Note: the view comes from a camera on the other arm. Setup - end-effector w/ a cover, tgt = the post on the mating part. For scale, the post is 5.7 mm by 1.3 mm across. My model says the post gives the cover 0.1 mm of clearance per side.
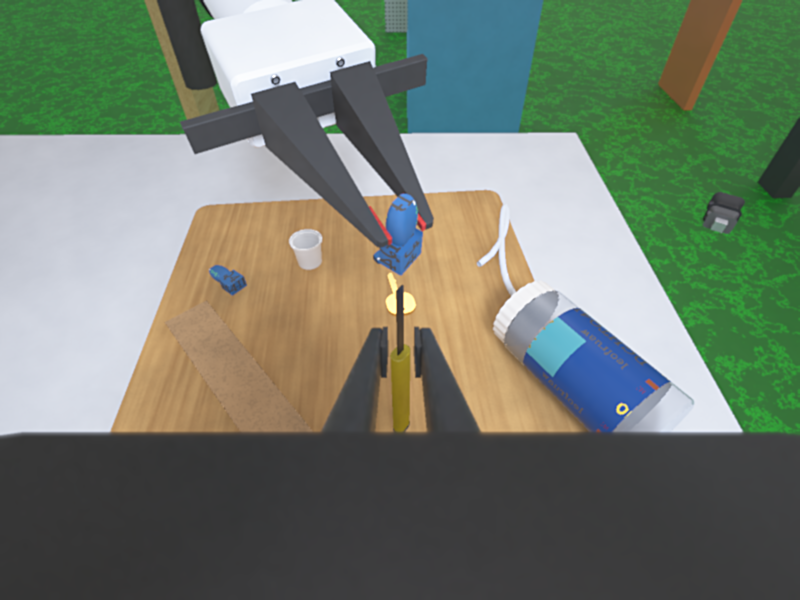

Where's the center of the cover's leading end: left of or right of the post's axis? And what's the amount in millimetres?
Right, 0.6 mm
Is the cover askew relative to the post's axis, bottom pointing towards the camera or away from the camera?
Away
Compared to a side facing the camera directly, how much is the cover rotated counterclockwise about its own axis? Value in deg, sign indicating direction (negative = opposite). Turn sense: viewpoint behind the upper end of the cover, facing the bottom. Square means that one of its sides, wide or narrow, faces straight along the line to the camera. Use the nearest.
-34
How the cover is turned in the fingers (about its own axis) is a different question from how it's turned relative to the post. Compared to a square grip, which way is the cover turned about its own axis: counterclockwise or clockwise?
Counterclockwise
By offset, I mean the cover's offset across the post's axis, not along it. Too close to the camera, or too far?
Too far.
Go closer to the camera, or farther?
Closer.
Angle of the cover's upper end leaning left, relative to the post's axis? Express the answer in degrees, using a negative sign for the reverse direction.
-1
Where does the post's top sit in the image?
[399, 288]
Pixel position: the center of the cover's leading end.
[400, 257]
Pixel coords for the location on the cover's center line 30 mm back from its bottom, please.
[402, 212]
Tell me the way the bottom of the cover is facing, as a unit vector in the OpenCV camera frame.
[-0.02, 0.55, 0.84]
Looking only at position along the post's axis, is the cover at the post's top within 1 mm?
No
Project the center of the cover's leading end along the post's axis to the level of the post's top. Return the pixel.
[400, 282]
